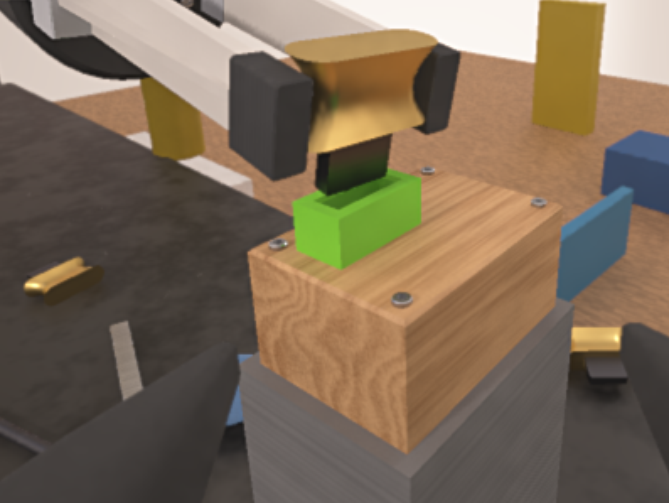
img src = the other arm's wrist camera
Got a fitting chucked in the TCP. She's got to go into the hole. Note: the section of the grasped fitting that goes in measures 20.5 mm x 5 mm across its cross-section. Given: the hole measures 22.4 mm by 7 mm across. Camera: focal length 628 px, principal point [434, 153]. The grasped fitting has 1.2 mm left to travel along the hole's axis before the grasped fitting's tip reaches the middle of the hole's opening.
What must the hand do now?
Swing the fitting's tail end 7.9° to the left and 7.7° further from the camera, pivoting on its tip. Roll it 6.4° anticlockwise, as seen from its tail end. Move the fitting 2.1 mm to the right and 2.0 mm nearer to the camera. Then push it straight in.
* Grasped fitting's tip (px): [351, 182]
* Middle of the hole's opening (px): [359, 189]
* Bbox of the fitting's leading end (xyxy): [315, 169, 384, 196]
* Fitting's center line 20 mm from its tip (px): [359, 113]
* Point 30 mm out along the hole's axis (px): [354, 76]
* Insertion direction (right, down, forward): [0.00, 0.94, 0.35]
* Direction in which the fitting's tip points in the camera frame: [-0.16, 0.88, 0.45]
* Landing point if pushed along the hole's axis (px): [351, 186]
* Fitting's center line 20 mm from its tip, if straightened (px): [348, 109]
